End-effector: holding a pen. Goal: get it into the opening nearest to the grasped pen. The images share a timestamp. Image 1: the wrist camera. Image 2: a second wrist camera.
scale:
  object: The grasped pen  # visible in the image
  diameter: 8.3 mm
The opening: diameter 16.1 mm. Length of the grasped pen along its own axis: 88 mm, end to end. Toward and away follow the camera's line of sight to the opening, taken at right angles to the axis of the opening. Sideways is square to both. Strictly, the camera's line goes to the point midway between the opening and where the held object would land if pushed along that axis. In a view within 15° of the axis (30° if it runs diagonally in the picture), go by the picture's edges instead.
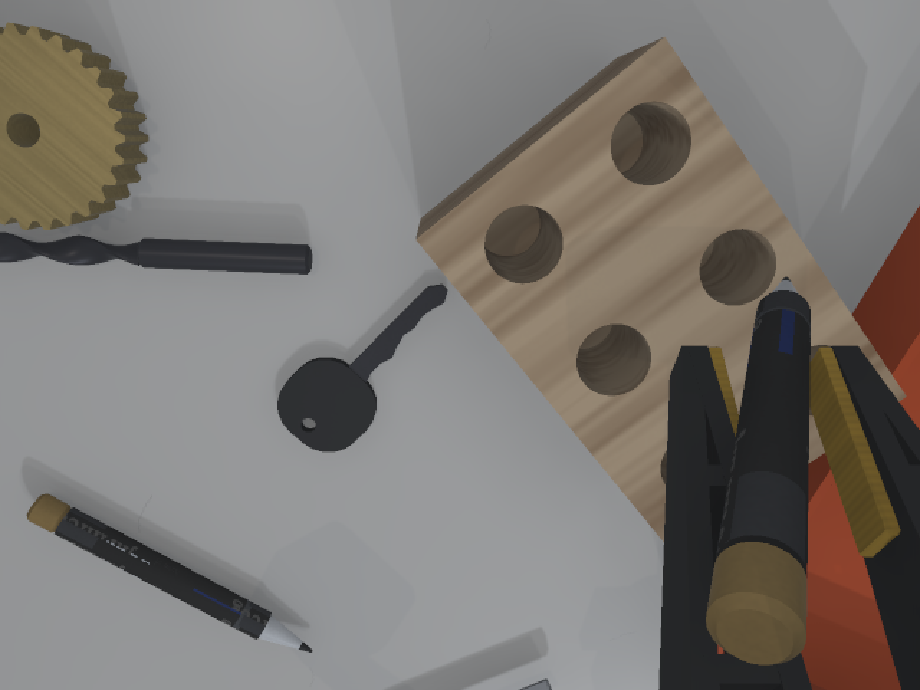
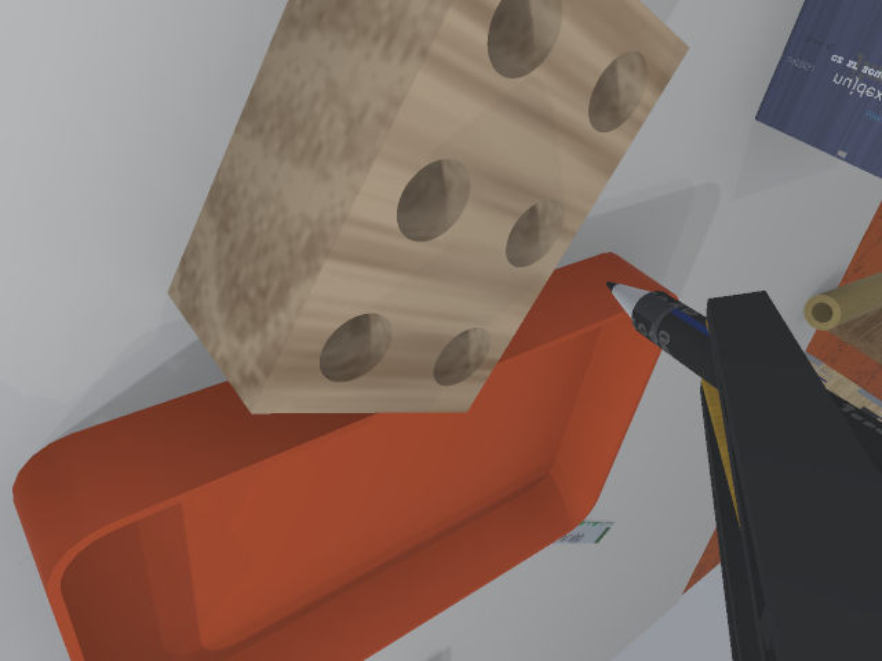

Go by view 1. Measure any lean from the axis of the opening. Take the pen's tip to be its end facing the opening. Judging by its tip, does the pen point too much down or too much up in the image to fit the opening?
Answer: up

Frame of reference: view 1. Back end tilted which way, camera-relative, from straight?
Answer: Toward the camera.

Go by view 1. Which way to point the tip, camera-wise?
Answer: Toward the camera.

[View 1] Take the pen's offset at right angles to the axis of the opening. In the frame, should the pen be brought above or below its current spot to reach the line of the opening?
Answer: Below

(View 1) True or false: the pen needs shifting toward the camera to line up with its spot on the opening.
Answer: True

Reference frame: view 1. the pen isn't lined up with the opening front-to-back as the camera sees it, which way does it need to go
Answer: forward, toward the camera

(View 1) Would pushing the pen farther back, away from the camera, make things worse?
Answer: Yes
